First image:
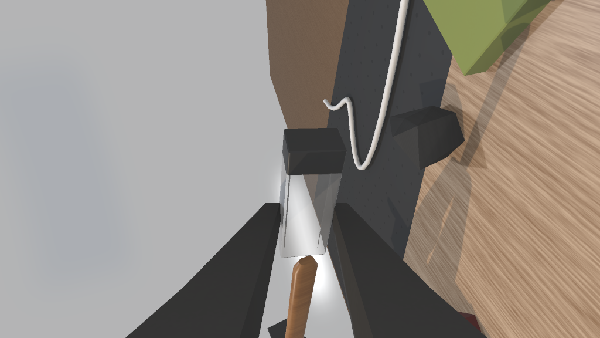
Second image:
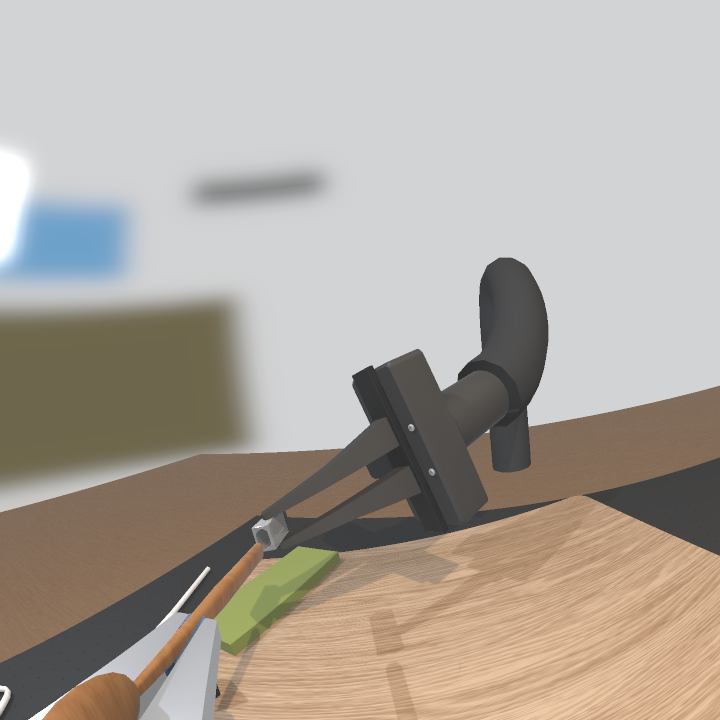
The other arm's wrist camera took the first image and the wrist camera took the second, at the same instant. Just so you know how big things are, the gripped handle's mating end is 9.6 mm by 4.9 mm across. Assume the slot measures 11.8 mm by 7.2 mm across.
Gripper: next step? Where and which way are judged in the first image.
Twist the gripped handle 18° counterclockwise, as seen from its rear end. Shift the gripped handle 2.7 mm left. Then guide it straight in.
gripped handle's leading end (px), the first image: [306, 260]
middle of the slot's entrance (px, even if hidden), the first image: [301, 243]
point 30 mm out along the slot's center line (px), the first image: [294, 290]
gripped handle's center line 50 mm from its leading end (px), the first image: [296, 325]
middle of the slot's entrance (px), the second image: [263, 539]
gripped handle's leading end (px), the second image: [260, 548]
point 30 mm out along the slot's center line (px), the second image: [247, 557]
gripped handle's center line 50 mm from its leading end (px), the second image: [228, 587]
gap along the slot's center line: 9.6 mm
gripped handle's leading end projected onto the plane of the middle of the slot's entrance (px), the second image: [265, 543]
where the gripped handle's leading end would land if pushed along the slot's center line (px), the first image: [309, 243]
